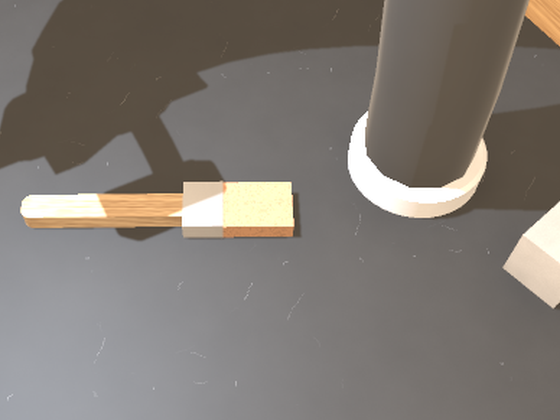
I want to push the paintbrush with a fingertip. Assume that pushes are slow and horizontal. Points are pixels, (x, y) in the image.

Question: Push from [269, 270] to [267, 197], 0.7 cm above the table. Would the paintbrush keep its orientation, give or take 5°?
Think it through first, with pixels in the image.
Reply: In the image, it goes mostly up.
The center of mass is at [177, 209].
The push's line passes right of the center of mass.
Pushing up, right of the center of mass, turns it counterclockwise.
Answer: No
